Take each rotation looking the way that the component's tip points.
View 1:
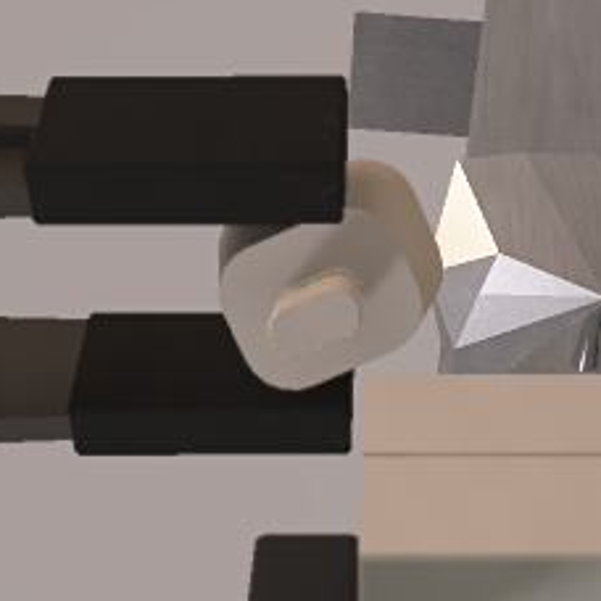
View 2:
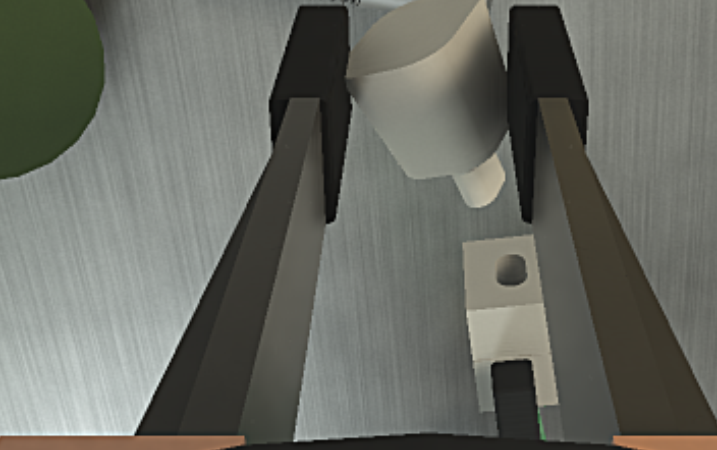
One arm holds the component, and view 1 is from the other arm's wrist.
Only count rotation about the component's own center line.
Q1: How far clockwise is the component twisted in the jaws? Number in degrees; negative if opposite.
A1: 24
